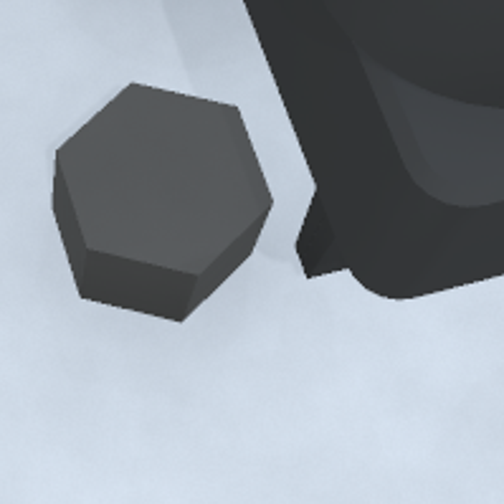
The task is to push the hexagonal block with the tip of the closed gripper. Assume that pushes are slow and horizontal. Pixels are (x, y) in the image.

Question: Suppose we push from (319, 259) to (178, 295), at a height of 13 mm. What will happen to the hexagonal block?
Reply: It slides, and turns clockwise by about 20° (seen from above).
